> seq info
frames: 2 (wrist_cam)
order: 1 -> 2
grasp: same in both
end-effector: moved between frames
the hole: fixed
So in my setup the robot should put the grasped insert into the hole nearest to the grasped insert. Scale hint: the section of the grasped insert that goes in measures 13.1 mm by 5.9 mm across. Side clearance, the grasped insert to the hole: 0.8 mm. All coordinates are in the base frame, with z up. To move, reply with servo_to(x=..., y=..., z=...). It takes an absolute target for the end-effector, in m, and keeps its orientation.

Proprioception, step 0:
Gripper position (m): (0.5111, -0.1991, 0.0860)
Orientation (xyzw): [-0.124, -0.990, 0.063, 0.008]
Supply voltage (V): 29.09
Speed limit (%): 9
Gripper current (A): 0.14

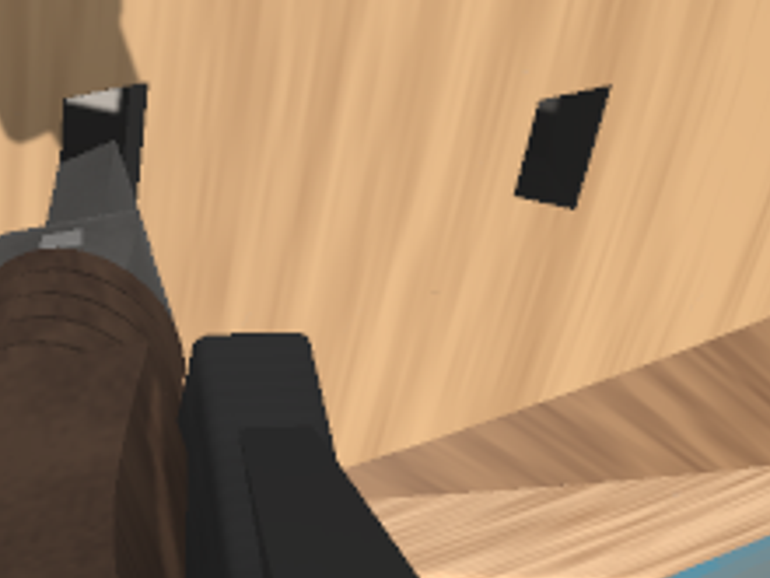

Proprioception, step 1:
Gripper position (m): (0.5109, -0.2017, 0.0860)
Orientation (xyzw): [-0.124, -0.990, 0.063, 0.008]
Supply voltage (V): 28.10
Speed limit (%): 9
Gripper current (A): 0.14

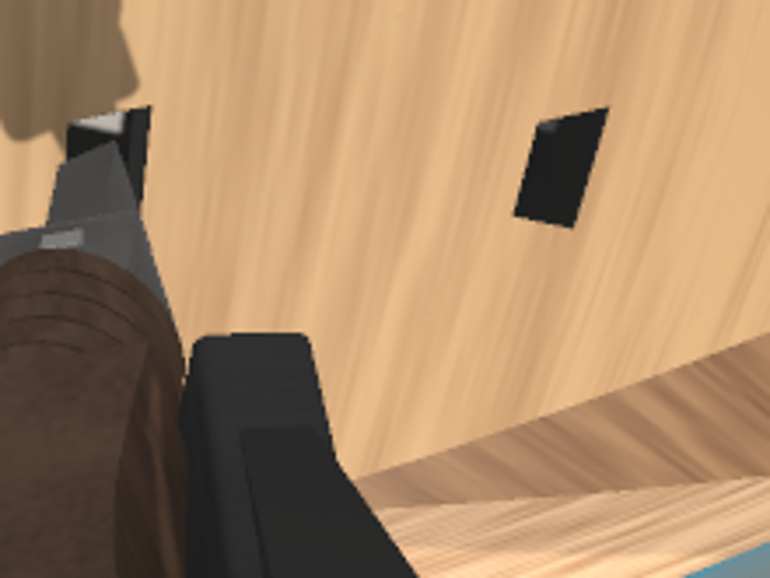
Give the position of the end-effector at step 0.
(0.5111, -0.1991, 0.0860)
